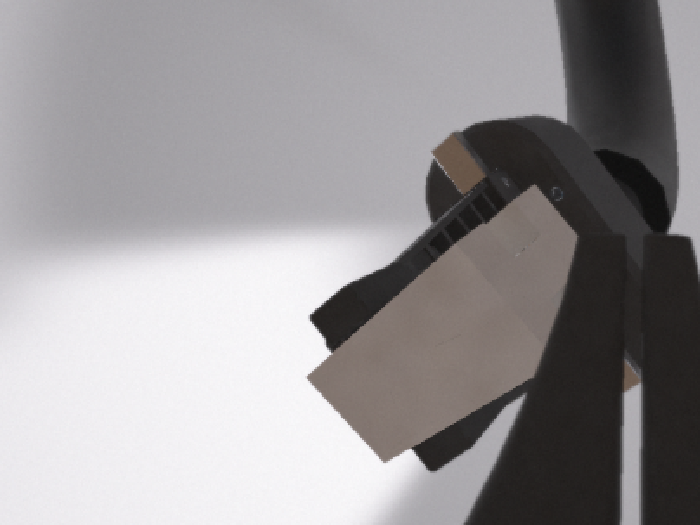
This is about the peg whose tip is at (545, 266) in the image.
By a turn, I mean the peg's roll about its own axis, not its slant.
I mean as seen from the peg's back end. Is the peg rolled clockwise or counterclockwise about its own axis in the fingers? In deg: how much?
4 degrees clockwise
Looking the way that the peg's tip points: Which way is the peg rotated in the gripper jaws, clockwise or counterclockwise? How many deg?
4 degrees clockwise
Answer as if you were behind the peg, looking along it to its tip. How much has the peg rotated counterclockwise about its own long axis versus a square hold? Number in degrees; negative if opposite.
-4
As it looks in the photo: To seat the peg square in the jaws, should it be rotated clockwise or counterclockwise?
clockwise
